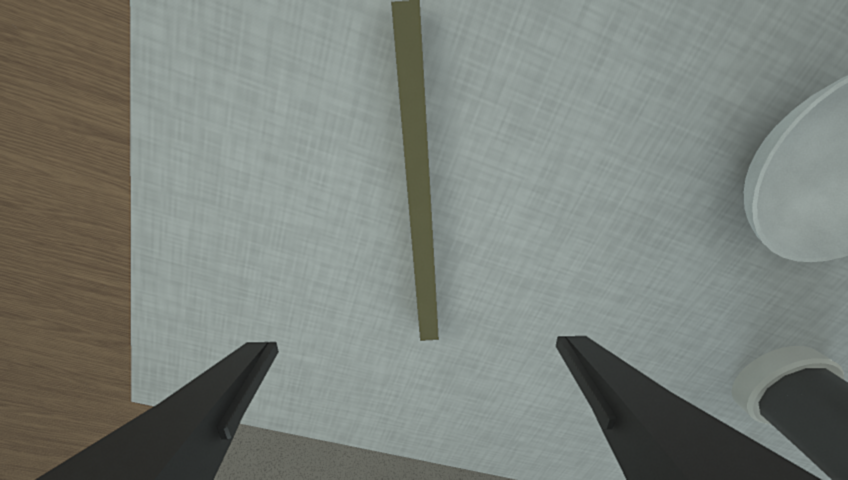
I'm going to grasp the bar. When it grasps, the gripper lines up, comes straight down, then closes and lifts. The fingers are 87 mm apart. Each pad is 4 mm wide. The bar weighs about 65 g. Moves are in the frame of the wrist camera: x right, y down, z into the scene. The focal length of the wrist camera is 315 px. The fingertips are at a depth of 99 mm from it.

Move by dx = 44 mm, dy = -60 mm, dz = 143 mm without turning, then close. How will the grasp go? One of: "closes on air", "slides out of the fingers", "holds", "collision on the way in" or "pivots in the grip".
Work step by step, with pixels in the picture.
Open fingertips: (422, 205) and (535, 204)
Their height above the table: 5 mm
Way in: a finger hits the bar at (422, 212).
Answer: collision on the way in
